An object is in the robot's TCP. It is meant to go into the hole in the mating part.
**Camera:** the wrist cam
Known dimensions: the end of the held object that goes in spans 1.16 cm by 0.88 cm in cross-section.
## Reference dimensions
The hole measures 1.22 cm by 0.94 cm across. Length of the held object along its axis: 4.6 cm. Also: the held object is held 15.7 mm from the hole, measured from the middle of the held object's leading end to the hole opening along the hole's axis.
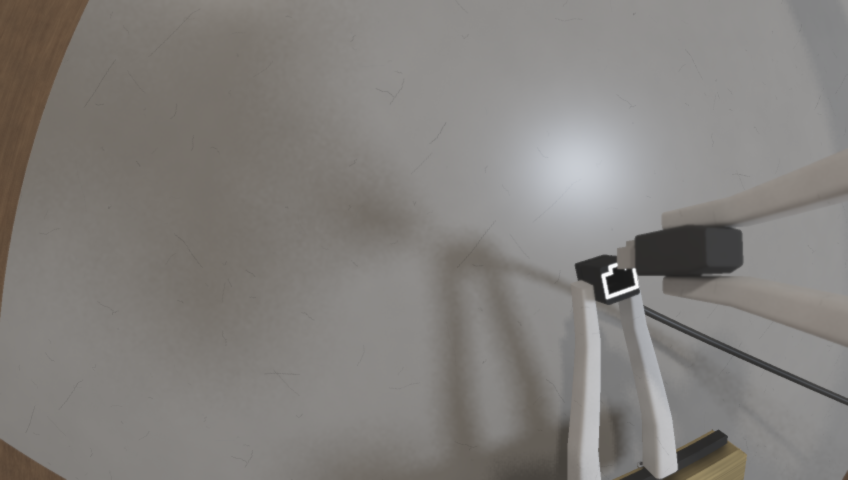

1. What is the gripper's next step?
Tilt the object's tail end 6° toward the bottom of the picture and 2° further from the camera, pivoting on its tip. Twist it 16° anticlockwise, as seen from its tail end. Shift the object 8 mm toward the bottom of the picture and 6 mm further from the camera. Then slide it straight in.

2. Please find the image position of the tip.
x=632, y=258

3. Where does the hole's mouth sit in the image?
x=620, y=281

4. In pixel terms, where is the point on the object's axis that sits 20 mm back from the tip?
x=666, y=254

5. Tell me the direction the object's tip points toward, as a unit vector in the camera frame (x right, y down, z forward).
[-0.08, 0.08, 0.99]

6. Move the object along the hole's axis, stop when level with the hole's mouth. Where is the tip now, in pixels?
x=609, y=256
